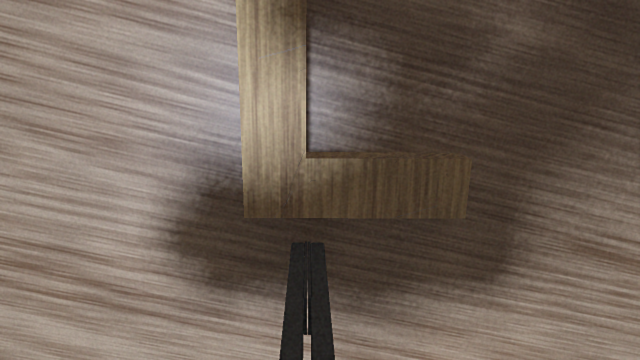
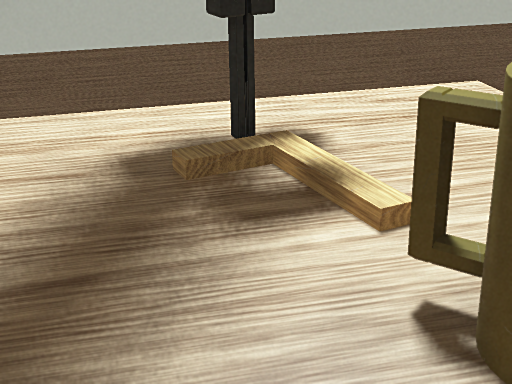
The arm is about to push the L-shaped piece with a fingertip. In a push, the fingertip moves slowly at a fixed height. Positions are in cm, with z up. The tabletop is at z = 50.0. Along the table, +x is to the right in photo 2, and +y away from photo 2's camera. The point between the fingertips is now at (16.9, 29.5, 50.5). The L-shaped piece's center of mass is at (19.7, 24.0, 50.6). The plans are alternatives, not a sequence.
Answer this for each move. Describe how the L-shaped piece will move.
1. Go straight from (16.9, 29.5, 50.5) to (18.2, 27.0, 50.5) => It slides along with almost no turn.
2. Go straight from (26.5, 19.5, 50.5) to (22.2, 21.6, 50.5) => It slides, and turns clockwise by about 10° (seen from above).
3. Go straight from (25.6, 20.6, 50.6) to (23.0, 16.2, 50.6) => It slides, and turns clockwise by about 15° (seen from above).
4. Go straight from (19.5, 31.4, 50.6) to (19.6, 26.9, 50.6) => It slides along with almost no turn.
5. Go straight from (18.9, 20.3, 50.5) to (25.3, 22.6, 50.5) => It slides, and turns counterclockwise by about 35° (seen from above).
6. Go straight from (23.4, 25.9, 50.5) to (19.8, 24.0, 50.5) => It slides along with almost no turn.
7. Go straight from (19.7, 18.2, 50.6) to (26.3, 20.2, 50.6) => It slides, and turns counterclockwise by about 30° (seen from above).
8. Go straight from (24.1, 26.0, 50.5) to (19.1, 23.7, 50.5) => It slides along with almost no turn.
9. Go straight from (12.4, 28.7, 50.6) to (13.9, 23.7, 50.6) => It slides, and turns counterclockwise by about 20° (seen from above).
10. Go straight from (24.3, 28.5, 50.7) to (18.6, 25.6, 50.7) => It slides, and turns counterclockwise by about 20° (seen from above).
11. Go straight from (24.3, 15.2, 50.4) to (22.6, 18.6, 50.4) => It slides along with almost no turn.
